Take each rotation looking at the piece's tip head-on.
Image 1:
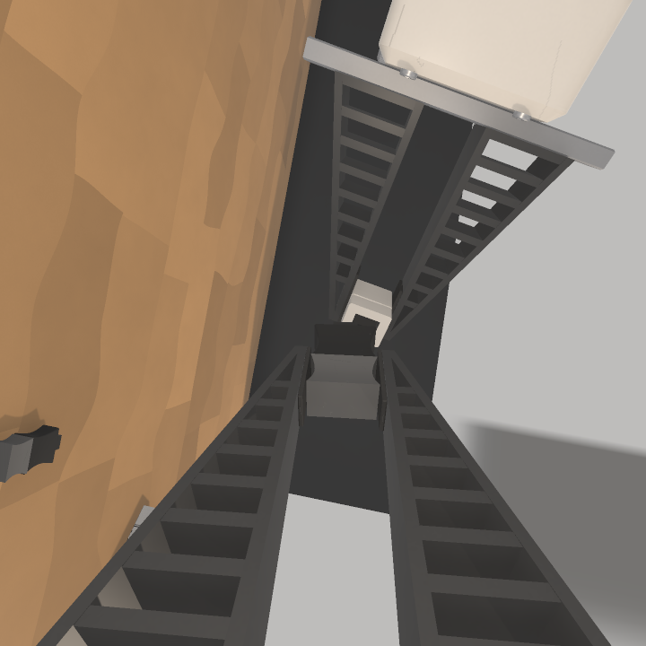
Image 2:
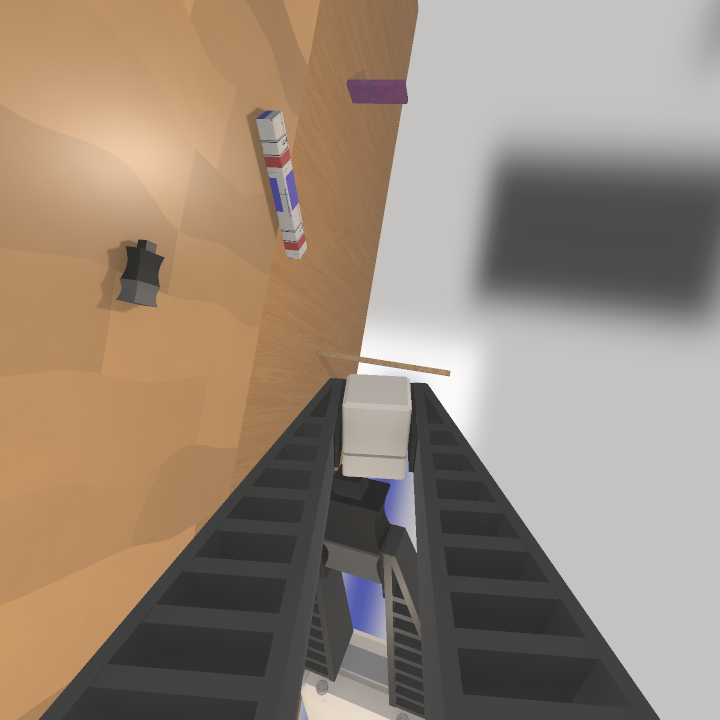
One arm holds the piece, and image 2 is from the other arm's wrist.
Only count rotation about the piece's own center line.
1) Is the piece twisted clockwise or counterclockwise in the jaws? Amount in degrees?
0°
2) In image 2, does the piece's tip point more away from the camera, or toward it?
Toward
